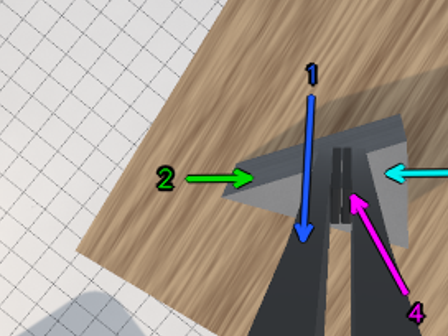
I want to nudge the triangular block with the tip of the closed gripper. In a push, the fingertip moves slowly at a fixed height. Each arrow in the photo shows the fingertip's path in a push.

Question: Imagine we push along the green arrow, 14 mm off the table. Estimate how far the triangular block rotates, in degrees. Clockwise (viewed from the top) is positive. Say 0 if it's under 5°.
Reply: 0
